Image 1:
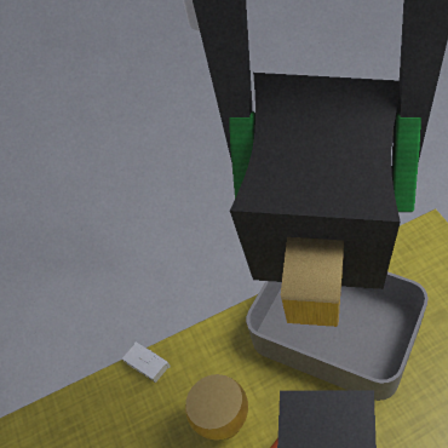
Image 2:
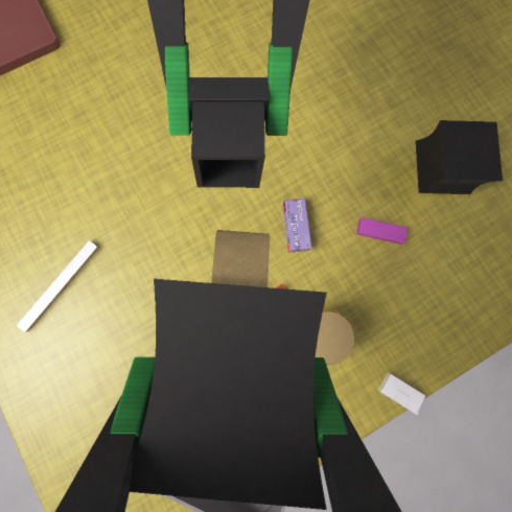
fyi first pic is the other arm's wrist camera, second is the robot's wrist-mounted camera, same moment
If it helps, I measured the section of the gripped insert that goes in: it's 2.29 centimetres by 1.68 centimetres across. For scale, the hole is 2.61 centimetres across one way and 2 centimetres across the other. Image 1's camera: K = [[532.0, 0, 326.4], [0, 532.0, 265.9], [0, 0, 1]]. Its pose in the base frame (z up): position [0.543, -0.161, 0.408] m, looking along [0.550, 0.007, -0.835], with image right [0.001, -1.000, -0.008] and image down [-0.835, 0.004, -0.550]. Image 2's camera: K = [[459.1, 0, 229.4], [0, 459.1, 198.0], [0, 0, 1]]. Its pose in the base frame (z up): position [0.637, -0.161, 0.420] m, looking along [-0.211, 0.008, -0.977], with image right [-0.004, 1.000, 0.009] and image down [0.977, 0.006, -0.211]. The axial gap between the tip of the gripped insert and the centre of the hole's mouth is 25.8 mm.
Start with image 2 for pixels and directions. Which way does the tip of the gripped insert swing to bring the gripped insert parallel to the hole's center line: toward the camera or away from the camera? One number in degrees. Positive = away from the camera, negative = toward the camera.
-4
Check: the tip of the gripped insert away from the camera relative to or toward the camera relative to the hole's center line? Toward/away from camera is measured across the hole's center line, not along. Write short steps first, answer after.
Image 2: tip at (242, 241), hole at (228, 173)
Image 1: tip at (311, 313), hole at (326, 404)
Let g be the gap along the axis, d the offset away from image 2's camera, and s the offset to the right in image 2
s ≈ 4.8 mm
In image 2 it looks 22.6 mm out along the axis: 0.93 g + 0.36 d - 0.01 s = 22.6
In image 1 it looks 26.1 mm out along the axis: 0.97 g - 0.23 d = 26.1
Solving: g = 25.9 mm, d = -4.1 mm
=> Toward
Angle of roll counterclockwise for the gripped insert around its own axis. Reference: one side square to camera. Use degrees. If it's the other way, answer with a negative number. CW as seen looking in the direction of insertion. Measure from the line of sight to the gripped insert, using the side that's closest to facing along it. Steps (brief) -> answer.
Across its tip, its midline runs from (218, 239) to (265, 243)
Square to the camera, that would run from (218, 239) to (266, 243)
So it's rolled about 0°
=> 0
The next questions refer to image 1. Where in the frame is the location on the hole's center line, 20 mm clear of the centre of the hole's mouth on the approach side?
(326, 337)
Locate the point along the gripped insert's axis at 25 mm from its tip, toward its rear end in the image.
(317, 239)
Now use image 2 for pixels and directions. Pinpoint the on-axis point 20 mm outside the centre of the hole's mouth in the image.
(228, 227)
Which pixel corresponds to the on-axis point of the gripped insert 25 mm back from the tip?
(236, 318)
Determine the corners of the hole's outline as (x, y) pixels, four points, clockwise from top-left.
(198, 159), (258, 159), (254, 185), (202, 185)
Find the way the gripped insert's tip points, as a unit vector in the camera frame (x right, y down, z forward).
[0.08, -0.93, 0.37]
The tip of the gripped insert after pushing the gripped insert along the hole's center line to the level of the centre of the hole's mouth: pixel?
(241, 169)
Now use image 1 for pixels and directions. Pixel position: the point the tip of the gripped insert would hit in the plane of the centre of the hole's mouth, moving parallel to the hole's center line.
(309, 400)
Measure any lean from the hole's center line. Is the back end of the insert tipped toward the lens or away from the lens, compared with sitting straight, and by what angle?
Toward the lens, 4°
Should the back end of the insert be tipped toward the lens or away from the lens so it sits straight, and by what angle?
Away from the lens, 4°
